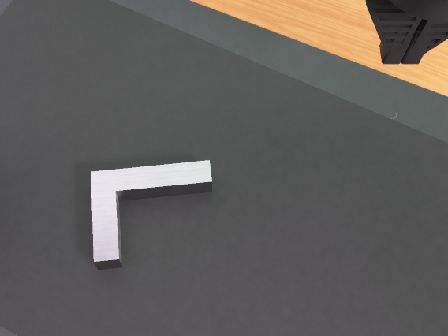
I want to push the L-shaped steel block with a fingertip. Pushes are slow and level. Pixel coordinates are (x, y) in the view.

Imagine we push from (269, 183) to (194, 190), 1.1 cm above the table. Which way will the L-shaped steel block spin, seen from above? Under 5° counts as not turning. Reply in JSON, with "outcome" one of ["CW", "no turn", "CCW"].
{"outcome": "no turn"}
